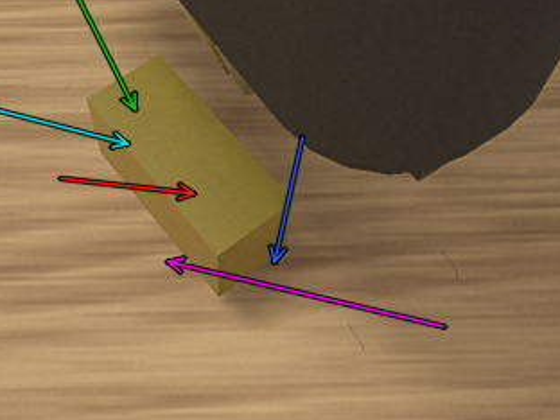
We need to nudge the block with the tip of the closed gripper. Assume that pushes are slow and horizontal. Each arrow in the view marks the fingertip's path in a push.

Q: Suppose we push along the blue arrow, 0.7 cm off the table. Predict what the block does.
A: It slides, and turns clockwise by about 30° (seen from above).

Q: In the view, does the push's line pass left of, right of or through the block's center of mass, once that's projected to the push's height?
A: Right of it

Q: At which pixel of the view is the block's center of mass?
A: [188, 174]

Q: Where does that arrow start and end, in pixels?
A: From [302, 136] to [274, 261]
